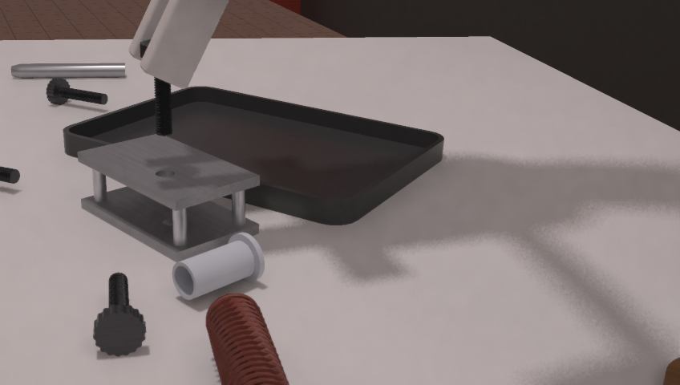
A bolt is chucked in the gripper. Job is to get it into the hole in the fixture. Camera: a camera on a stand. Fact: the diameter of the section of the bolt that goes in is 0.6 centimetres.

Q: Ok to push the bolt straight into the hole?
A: Yes. It's lined up and straight, so guide it straight in.
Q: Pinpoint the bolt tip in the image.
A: [164, 133]
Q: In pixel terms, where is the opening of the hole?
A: [165, 173]
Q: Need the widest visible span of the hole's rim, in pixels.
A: 19 px
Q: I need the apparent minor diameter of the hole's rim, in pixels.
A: 7 px
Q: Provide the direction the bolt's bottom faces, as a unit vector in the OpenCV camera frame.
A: [-0.04, 0.93, 0.37]
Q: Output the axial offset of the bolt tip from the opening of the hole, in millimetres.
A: 15.3 mm
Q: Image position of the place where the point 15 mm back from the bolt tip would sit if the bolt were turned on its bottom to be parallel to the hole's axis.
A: [162, 93]
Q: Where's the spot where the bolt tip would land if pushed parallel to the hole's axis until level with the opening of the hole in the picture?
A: [165, 173]
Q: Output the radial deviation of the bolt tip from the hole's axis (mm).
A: 0.3 mm
